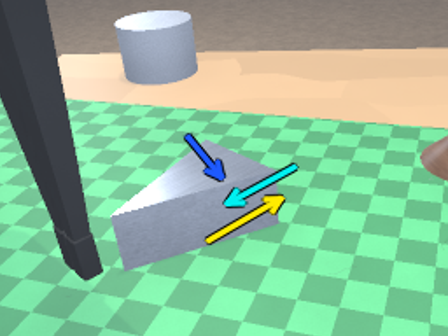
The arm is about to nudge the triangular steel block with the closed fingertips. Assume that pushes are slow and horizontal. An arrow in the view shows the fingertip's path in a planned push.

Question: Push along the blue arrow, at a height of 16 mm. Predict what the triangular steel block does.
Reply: It slides, and turns clockwise by about 30° (seen from above).
